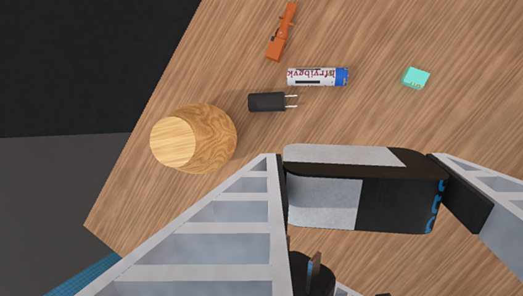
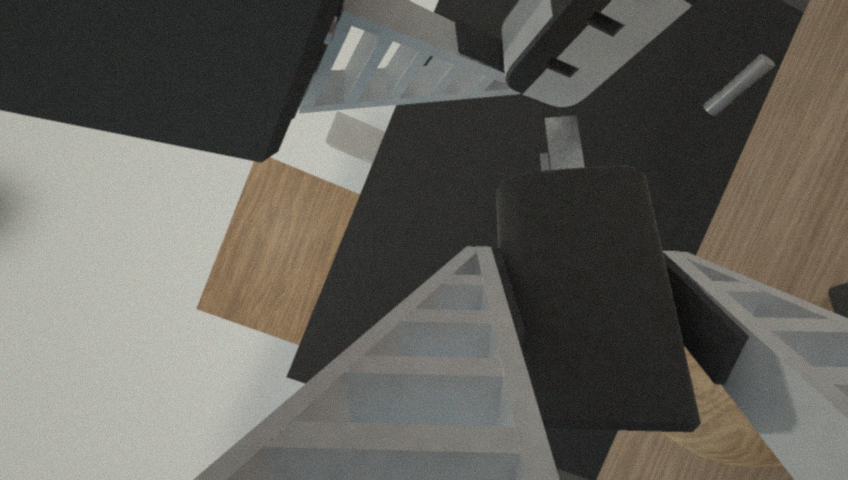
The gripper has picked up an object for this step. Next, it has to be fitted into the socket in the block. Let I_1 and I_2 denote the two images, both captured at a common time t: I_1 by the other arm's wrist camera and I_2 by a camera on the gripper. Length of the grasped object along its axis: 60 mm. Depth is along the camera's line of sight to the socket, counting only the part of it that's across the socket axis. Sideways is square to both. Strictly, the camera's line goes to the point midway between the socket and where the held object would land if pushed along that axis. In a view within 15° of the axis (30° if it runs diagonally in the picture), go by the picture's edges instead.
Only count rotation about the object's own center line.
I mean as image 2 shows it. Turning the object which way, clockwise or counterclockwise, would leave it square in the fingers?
Clockwise
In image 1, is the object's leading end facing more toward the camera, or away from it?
Toward
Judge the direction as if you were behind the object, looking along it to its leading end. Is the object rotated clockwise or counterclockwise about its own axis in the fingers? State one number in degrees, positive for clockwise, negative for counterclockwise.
-10
